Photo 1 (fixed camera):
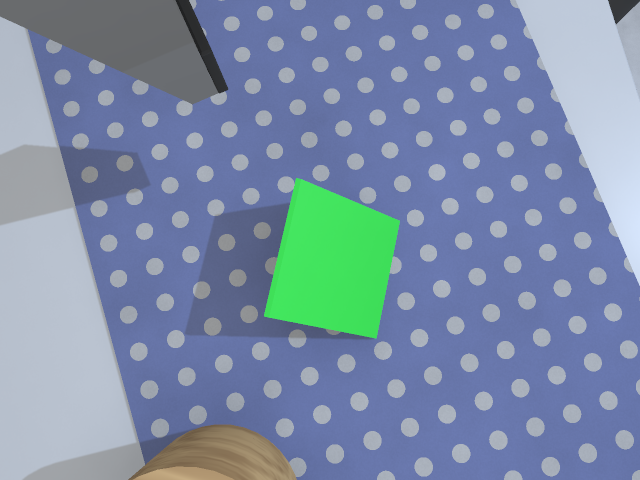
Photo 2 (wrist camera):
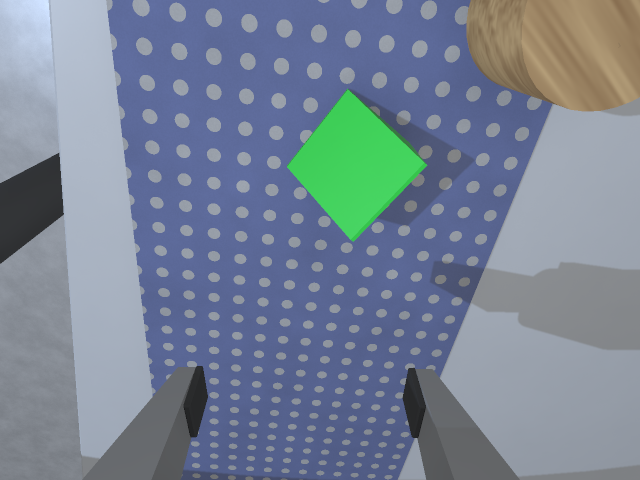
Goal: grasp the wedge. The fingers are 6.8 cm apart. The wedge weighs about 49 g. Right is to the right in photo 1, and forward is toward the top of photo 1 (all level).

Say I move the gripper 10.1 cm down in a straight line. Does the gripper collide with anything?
No.
